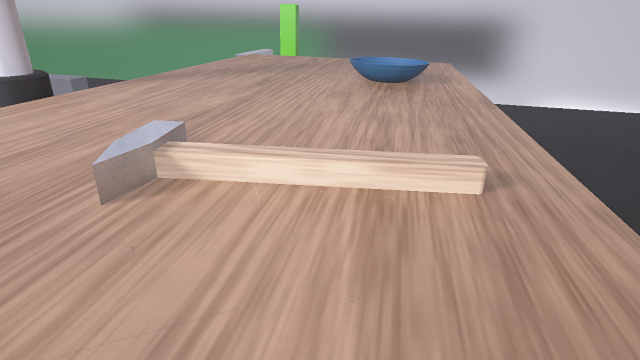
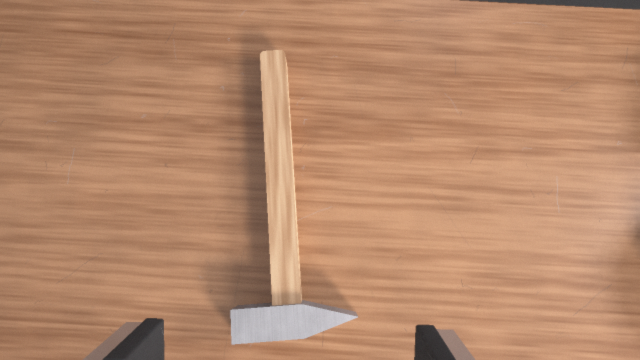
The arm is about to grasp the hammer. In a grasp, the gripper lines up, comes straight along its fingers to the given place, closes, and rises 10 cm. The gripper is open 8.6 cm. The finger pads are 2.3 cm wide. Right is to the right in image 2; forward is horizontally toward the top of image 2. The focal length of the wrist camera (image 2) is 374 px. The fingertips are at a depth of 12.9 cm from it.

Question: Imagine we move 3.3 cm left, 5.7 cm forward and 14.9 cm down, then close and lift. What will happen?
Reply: It's held firmly, and lifts cleanly.

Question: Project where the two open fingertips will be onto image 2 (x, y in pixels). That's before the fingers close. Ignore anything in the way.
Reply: (206, 221) and (318, 224)

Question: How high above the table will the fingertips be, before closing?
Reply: 1.1 cm

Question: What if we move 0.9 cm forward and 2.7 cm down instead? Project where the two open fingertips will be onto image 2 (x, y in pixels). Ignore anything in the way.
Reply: (193, 314) and (397, 319)
